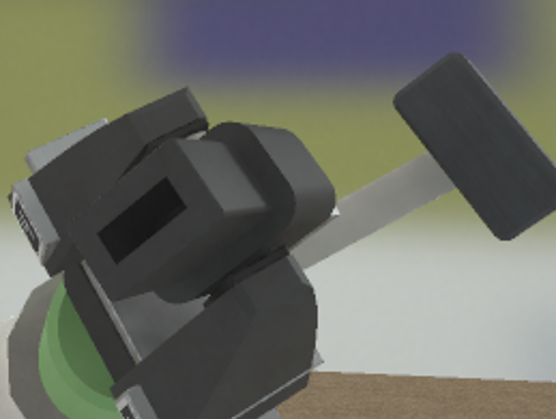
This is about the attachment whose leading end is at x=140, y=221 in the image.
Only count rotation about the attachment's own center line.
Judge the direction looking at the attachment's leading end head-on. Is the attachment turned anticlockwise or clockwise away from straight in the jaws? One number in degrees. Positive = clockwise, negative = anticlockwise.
-3
